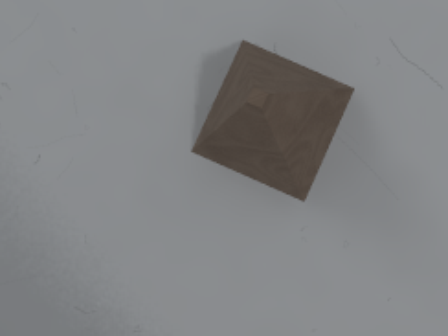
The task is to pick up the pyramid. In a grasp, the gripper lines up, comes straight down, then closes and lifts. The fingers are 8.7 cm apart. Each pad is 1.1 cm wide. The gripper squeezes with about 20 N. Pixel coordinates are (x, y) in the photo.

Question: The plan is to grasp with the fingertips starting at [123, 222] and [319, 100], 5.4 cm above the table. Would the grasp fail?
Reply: Yes.
